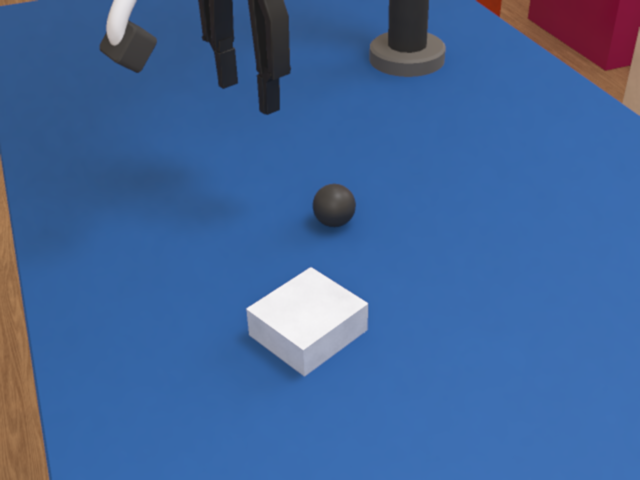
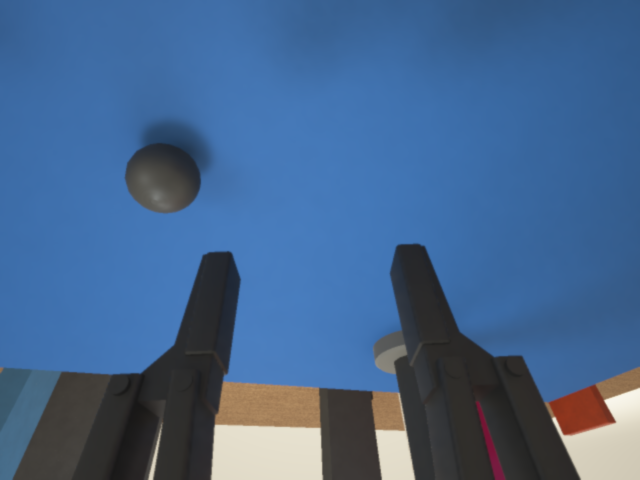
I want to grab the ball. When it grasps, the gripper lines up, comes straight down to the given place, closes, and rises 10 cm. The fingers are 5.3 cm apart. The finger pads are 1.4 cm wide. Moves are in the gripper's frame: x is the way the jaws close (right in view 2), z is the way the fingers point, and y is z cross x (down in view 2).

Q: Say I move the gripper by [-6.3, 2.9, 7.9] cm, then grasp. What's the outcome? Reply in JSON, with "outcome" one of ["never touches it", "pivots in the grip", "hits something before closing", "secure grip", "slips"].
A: {"outcome": "hits something before closing"}

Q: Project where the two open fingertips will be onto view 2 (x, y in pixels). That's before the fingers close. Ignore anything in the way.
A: [151, 188] and [246, 184]
